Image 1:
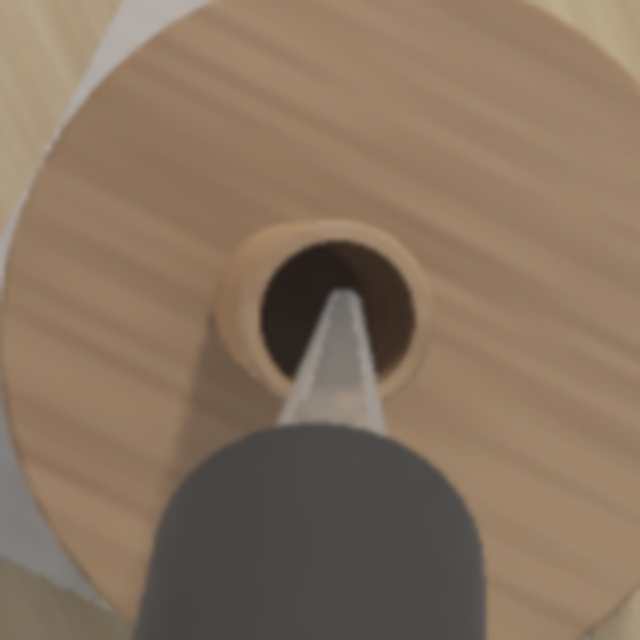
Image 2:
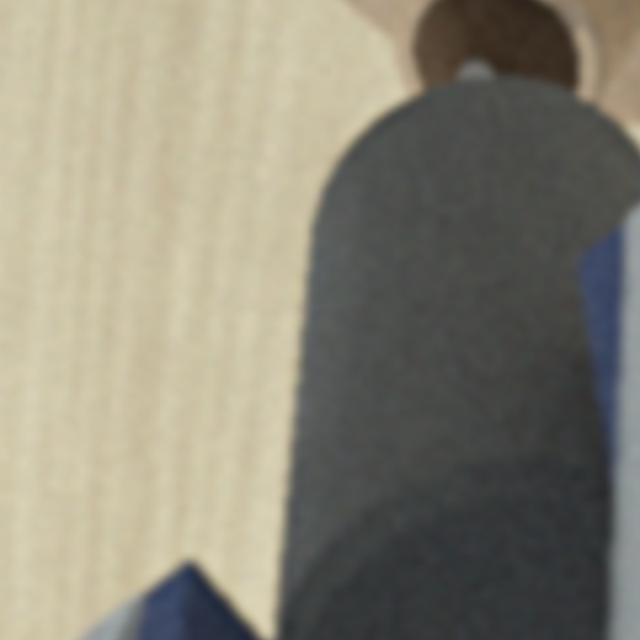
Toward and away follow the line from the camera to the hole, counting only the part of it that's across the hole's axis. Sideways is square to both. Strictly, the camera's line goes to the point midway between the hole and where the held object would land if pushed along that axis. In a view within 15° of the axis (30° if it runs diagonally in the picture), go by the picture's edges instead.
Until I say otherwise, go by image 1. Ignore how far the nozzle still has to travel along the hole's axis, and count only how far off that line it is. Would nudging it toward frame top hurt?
Yes
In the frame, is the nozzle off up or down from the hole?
up
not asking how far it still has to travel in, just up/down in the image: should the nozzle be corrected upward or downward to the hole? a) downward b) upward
a
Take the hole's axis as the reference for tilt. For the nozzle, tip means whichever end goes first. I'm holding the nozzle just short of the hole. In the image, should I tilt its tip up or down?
Down
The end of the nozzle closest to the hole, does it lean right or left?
It leans right.
